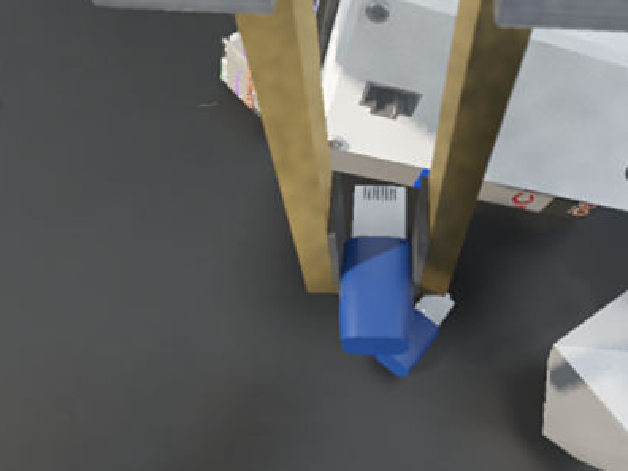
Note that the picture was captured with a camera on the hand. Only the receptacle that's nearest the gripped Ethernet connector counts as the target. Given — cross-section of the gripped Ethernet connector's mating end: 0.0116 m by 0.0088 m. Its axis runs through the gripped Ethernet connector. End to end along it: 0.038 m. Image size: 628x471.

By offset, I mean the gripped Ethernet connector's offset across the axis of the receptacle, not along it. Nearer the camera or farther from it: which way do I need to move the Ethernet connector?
Nearer the camera.

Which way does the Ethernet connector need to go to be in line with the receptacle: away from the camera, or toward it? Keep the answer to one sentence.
It needs to go toward the camera.

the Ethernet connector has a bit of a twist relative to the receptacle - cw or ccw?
ccw

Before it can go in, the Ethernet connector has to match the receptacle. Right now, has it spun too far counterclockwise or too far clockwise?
counterclockwise

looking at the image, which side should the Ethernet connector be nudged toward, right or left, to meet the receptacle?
right

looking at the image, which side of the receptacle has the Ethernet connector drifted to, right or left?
left
